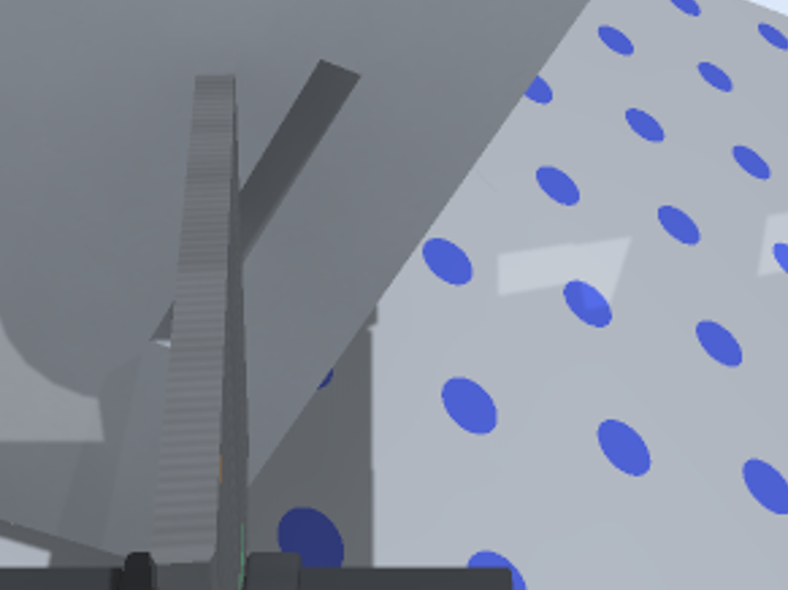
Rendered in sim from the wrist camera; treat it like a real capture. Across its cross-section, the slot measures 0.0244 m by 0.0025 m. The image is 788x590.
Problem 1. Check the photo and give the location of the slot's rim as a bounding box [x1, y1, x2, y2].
[149, 59, 361, 353]
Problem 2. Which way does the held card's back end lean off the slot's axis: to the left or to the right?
Right
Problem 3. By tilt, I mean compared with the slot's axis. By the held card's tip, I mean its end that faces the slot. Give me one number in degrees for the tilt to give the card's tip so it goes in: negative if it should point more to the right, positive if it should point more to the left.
-3°
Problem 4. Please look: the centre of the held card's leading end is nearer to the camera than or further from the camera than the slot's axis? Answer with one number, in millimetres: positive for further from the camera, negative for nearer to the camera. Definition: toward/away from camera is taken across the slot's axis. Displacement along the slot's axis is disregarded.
0.2
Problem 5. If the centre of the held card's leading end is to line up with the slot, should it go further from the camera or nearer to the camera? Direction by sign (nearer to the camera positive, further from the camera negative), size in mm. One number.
0.2
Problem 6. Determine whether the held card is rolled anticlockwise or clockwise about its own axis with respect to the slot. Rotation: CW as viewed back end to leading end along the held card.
Anticlockwise
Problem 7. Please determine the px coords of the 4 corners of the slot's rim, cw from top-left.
[320, 59], [361, 75], [186, 353], [149, 340]
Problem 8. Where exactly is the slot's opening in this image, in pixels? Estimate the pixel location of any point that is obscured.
[249, 215]
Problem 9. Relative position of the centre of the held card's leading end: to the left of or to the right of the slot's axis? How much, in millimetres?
Left, 1.2 mm
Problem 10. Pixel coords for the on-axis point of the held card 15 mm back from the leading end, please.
[214, 464]
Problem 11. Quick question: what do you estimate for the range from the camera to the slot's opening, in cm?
8.7 cm
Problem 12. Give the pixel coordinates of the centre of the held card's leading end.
[223, 263]
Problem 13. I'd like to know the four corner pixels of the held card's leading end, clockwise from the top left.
[195, 73], [235, 71], [248, 438], [212, 440]
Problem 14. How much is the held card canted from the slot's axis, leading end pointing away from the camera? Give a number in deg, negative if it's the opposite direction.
11
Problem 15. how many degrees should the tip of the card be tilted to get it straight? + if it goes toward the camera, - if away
+11°
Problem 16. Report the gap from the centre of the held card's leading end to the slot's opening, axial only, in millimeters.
3.7 mm
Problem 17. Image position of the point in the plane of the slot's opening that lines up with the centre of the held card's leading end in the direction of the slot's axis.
[229, 215]
